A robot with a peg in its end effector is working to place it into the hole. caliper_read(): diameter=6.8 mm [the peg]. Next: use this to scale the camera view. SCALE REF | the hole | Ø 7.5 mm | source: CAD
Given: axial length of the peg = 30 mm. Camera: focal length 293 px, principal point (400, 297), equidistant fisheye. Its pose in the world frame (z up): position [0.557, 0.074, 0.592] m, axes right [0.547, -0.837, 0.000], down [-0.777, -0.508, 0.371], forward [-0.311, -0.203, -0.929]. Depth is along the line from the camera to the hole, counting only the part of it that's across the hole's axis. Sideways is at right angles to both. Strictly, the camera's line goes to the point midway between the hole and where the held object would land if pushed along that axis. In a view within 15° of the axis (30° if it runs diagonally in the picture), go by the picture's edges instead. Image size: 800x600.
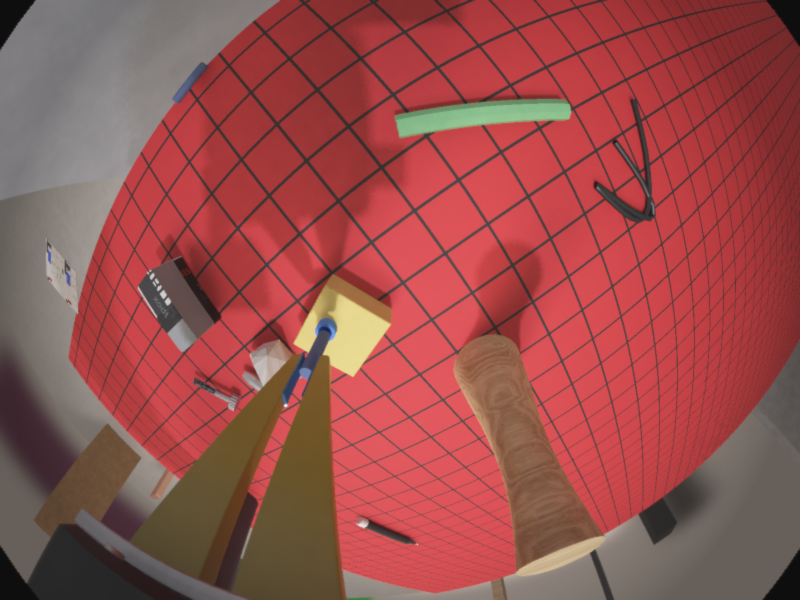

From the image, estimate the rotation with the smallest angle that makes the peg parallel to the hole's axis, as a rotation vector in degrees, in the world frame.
[0, 6, 0]
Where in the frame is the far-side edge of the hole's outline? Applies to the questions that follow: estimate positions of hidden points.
(322, 338)
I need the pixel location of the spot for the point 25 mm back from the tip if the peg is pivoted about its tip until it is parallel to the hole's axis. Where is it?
(311, 363)
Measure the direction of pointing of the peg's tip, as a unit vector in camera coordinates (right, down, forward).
[0.05, -0.46, 0.89]
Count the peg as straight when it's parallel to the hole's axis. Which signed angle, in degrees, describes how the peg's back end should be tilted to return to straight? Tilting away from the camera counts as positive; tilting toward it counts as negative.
-6°
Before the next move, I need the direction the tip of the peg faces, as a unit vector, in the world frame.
[0.11, 0.01, -0.99]
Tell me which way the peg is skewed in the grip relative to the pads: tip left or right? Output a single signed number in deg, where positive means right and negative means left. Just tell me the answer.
3
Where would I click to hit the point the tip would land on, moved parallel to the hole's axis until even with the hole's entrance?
(325, 333)
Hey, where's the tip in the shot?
(324, 335)
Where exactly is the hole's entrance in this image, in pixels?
(324, 332)
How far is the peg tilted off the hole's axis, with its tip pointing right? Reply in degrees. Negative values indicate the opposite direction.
0
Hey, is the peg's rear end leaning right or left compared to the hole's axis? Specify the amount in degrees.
0 degrees
